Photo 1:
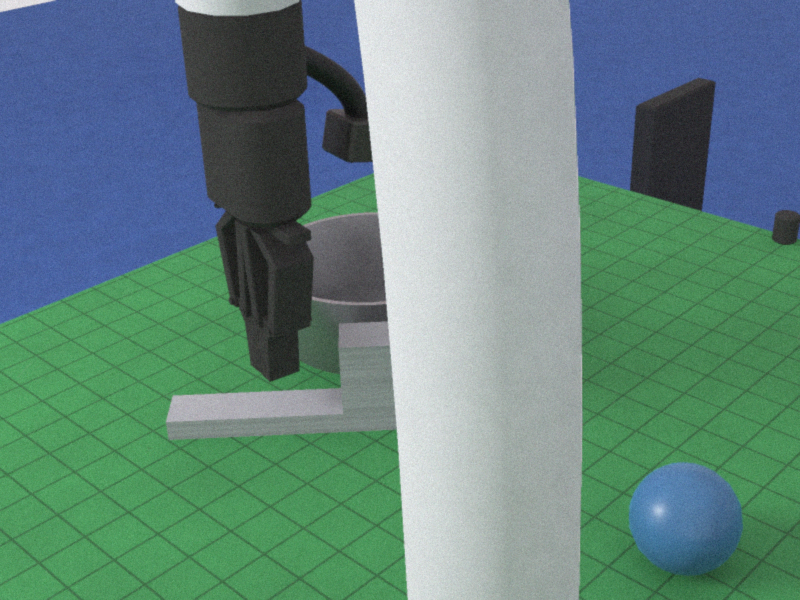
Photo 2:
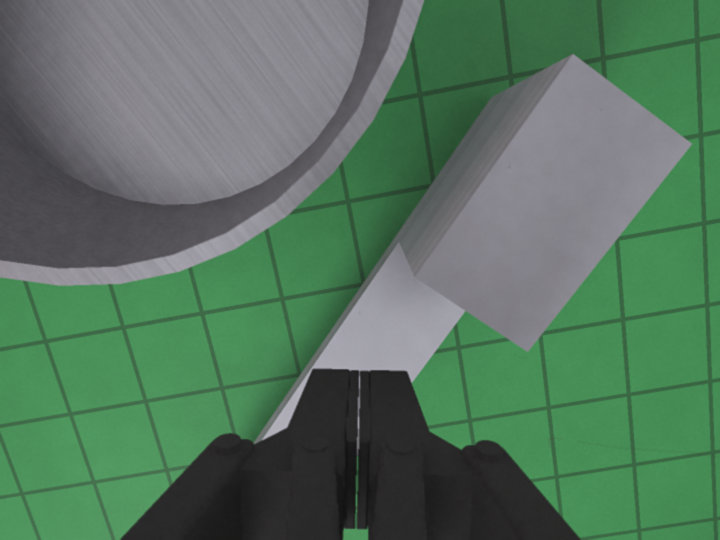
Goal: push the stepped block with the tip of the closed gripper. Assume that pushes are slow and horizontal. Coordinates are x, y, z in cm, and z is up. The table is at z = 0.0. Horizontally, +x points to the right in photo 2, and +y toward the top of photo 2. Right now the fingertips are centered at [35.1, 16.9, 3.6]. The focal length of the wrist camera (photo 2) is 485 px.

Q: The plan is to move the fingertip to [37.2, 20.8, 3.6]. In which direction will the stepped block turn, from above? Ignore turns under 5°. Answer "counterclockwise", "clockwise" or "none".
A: none

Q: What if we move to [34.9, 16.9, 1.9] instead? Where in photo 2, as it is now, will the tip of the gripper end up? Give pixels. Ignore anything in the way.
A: [350, 376]
